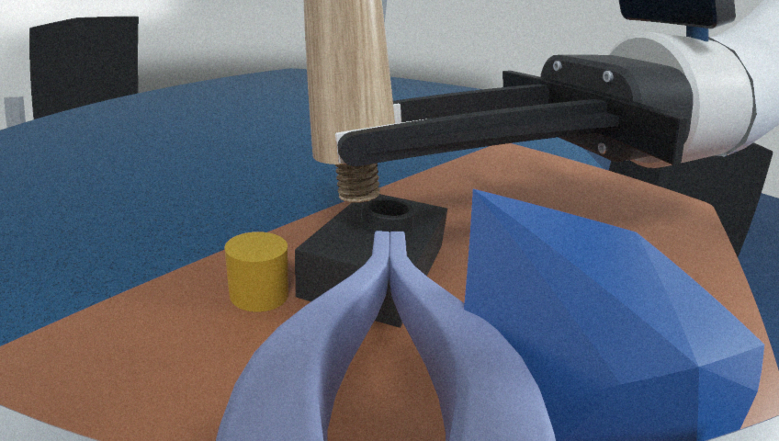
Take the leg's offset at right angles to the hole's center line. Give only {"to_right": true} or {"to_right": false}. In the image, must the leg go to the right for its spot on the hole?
{"to_right": true}
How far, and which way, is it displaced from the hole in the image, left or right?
12 mm left
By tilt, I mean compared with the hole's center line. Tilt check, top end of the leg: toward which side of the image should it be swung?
Right
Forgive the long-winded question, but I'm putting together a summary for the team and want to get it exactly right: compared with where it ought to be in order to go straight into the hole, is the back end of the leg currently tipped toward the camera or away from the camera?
Toward
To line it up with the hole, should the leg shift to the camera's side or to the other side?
the other side
